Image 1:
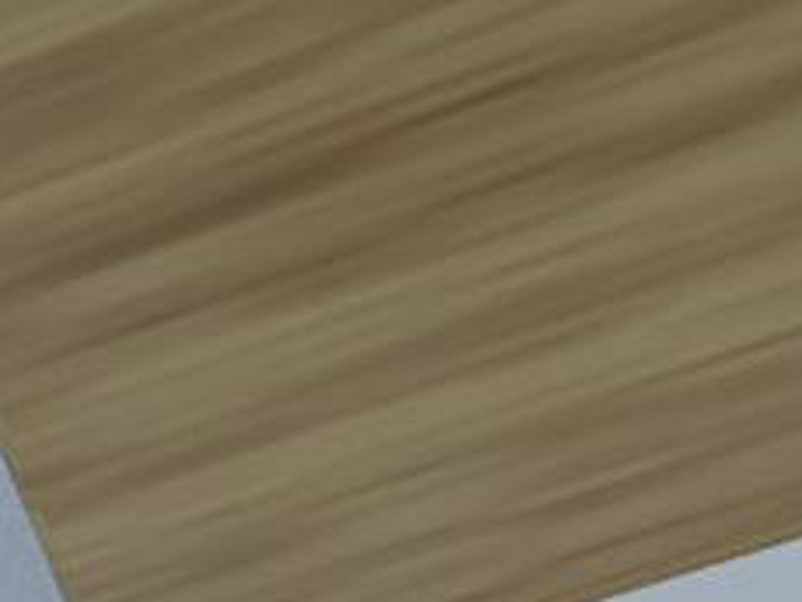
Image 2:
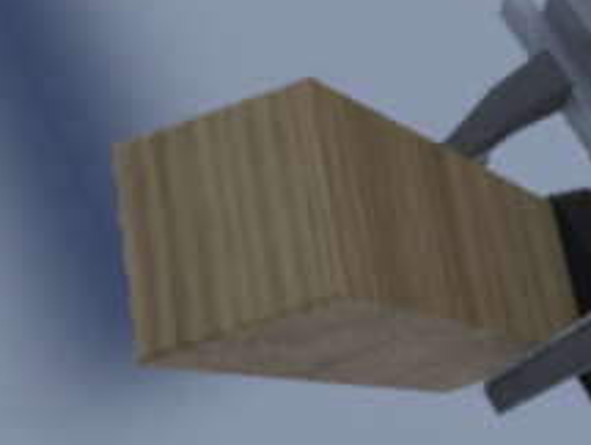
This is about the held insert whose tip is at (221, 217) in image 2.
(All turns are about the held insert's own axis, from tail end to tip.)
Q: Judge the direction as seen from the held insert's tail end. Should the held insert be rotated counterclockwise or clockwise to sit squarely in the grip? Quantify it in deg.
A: 19° clockwise

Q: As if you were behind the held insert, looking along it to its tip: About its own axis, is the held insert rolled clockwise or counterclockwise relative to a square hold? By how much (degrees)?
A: 19° counterclockwise

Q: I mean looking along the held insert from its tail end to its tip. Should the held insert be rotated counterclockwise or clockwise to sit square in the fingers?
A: Clockwise

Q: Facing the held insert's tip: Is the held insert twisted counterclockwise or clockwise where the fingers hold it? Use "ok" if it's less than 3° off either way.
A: Clockwise
